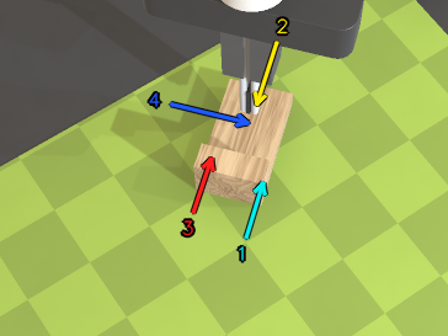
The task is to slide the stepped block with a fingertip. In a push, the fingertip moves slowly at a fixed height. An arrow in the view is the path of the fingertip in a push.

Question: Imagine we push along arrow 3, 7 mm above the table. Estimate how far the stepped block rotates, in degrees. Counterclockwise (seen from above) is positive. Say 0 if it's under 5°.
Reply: -20
